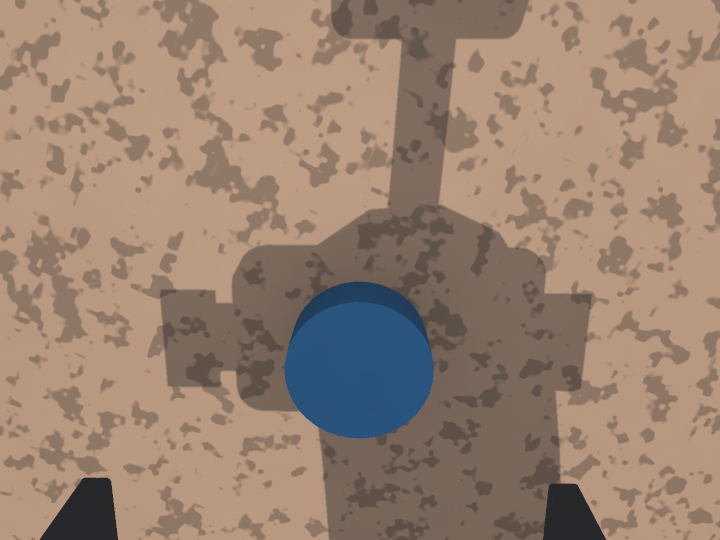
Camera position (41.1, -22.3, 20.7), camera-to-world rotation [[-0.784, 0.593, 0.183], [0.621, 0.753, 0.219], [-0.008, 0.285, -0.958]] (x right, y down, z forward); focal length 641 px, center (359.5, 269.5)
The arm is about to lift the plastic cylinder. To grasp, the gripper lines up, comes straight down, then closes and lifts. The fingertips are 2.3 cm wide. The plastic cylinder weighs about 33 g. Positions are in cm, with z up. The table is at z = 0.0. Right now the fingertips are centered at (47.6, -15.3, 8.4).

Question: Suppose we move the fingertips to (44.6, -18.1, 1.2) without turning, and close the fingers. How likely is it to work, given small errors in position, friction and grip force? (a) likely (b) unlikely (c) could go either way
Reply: b
